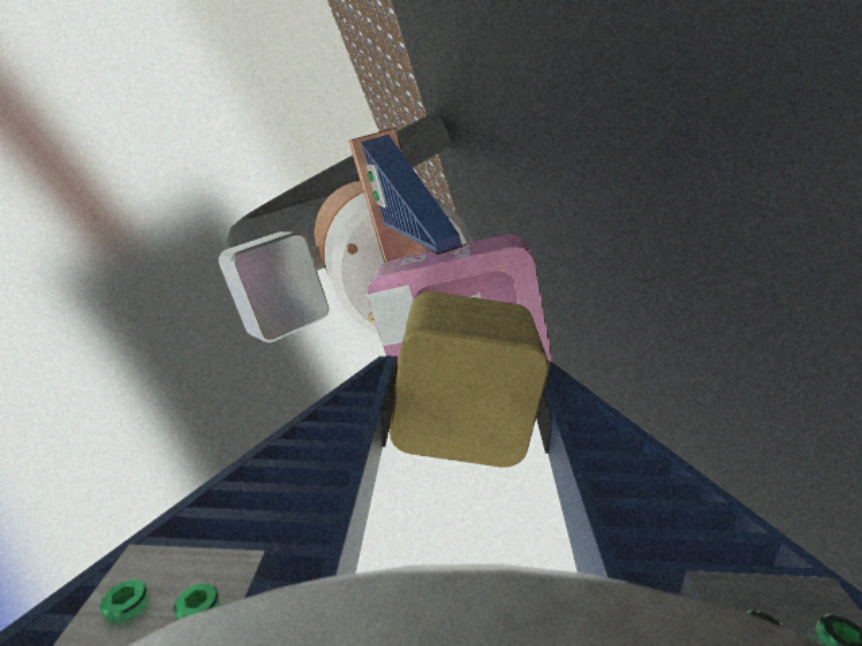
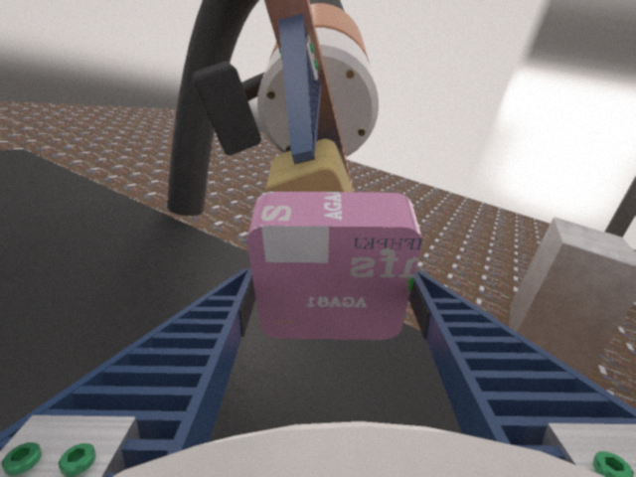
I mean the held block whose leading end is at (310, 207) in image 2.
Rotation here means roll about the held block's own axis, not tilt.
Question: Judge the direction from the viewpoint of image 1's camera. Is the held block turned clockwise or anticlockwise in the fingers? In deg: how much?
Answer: 7° clockwise
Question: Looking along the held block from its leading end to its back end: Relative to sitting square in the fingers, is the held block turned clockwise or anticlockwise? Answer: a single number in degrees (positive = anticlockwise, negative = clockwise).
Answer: 7
